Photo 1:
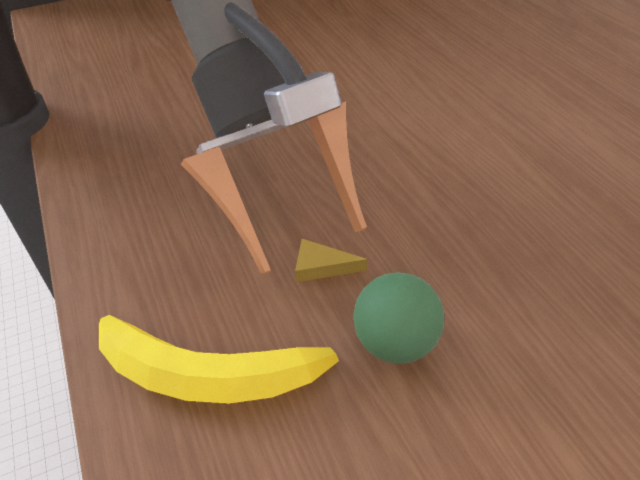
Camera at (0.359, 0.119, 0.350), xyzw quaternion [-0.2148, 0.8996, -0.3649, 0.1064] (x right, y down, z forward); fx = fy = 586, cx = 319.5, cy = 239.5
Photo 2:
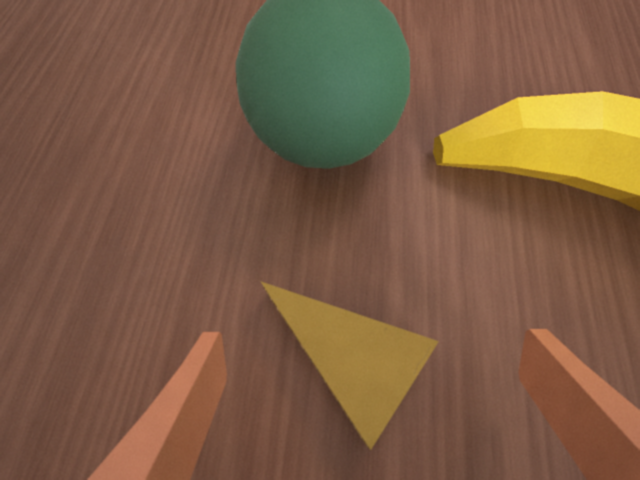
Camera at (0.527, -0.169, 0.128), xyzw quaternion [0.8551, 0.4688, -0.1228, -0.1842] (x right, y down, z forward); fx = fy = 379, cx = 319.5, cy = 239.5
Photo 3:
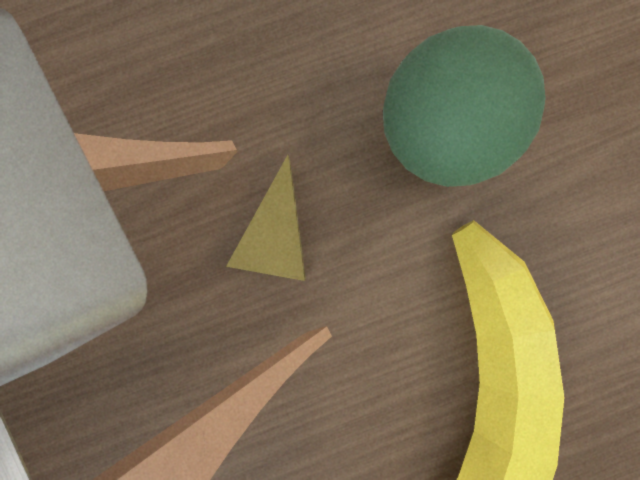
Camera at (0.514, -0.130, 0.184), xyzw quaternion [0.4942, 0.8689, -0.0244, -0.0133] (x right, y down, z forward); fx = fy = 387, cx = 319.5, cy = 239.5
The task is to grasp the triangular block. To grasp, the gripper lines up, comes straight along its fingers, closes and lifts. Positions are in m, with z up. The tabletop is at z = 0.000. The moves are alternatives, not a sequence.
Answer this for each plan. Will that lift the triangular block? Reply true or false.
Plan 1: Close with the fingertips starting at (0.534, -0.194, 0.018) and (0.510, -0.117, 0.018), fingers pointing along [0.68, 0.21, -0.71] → false
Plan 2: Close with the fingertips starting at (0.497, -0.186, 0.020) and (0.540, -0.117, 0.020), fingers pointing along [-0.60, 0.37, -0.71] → false
